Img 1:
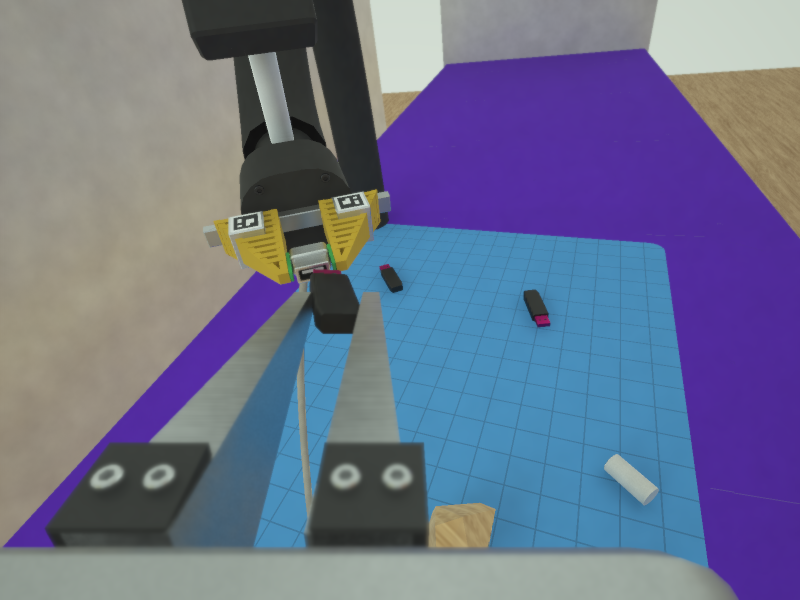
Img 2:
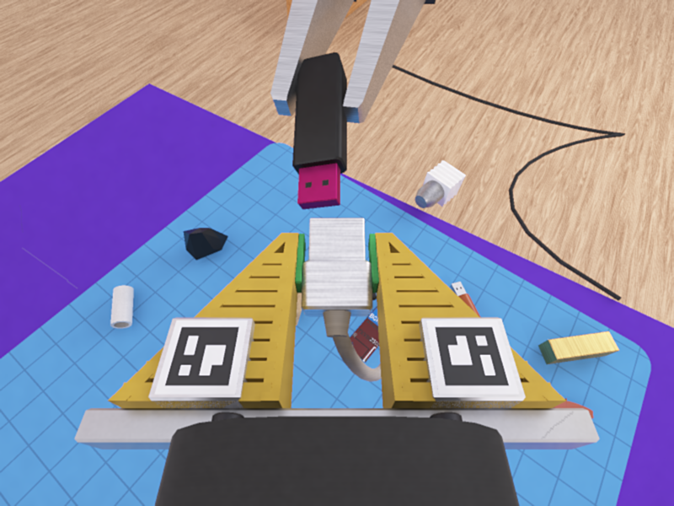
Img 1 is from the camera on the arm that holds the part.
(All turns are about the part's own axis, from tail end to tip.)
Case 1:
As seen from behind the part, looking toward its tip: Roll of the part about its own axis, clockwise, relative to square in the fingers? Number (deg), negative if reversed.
+7
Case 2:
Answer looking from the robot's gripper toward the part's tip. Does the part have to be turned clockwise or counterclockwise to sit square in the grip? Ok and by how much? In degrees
7° counterclockwise
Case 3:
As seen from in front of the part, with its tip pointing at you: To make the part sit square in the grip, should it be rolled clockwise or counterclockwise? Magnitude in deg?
7° clockwise
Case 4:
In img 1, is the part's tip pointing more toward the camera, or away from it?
Away
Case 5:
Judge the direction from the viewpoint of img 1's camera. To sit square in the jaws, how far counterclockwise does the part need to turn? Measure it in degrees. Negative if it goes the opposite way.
+7
